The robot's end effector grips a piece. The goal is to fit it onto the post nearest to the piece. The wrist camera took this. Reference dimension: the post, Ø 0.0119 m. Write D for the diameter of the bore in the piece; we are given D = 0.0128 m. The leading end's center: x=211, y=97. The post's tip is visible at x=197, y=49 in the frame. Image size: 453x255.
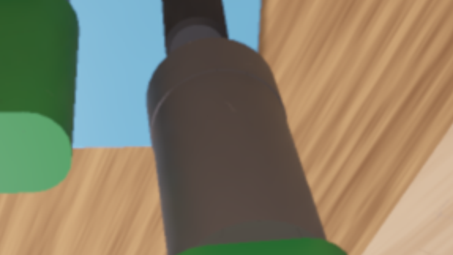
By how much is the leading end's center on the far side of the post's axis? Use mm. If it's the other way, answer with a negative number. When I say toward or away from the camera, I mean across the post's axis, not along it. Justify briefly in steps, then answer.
Leading end at x=211, y=97, post at x=197, y=49
Gap along the axis ≈ 15.7 mm
Pushed straight on, it lands at x=205, y=51
Its miss has a component of 2.8 px to the far side
Scale that way ≈ 4.97 px/mm
Offset = 2.8 / 4.97 = 0.6 mm
Final answer: 0.6
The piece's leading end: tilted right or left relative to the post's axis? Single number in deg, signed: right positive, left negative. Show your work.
Leading end at x=211, y=97
30 mm back along its center line: x=234, y=196
If it were straight, that would be at x=225, y=206
The difference has a component of 9.7 px right
At about 6.83 px/mm, that's 9.7 / 6.83 = 1.4 mm
Its tail end leans asin(1.4 / 30) = 3° that way, so its leading end points left
Final answer: -3
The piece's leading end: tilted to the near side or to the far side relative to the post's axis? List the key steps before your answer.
Leading end at x=211, y=97
30 mm back along its center line: x=234, y=196
If it were straight, that would be at x=225, y=206
The difference has a component of 7.8 px to the near side
At about 5.4 px/mm, that's 7.8 / 5.4 = 1.4 mm
Its tail end leans asin(1.4 / 30) = 3° that way, so its leading end points to the far side
Final answer: Far side
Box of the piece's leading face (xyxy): [146, 36, 275, 154]
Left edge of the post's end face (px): x=170, y=53
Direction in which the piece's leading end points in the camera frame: [-0.10, -0.64, 0.76]
